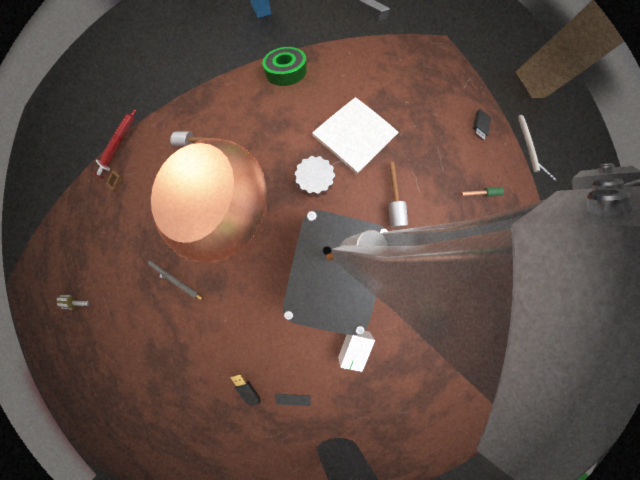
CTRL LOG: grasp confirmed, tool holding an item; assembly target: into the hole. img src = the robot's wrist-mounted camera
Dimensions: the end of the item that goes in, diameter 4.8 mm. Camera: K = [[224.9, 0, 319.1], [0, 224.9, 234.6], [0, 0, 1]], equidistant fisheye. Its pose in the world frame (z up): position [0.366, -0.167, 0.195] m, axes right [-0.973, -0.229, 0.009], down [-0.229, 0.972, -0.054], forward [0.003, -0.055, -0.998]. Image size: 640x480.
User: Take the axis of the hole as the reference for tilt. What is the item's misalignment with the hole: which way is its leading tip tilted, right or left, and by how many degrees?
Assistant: Left, 16 degrees
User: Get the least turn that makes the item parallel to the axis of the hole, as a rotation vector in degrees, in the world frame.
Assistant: [-10, 14, 0]
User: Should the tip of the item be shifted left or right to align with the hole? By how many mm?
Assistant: Left, 1 mm
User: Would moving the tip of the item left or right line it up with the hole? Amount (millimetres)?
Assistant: Left, 1 mm
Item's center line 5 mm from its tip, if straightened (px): [329, 257]
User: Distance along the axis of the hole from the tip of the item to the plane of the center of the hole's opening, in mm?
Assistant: Can't tell exactly from nearly end-on: roughly 1 to 17 mm. A side view would help.
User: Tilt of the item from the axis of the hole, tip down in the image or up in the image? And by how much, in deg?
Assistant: Down, 6 degrees
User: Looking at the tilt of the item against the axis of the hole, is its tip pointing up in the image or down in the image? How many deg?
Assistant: Down, 6 degrees
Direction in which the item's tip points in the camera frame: [-0.28, 0.16, 0.95]
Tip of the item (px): [329, 257]
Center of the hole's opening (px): [327, 250]
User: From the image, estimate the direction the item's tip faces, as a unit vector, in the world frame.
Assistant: [0.24, 0.16, -0.96]
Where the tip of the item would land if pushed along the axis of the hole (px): [329, 256]
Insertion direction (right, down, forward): [-0.01, 0.05, 1.00]
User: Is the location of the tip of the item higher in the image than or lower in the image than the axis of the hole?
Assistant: Lower
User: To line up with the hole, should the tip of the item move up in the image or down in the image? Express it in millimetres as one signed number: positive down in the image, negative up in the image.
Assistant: -4
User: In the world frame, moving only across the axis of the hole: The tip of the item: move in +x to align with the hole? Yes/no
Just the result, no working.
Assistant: Yes
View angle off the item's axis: 19 degrees
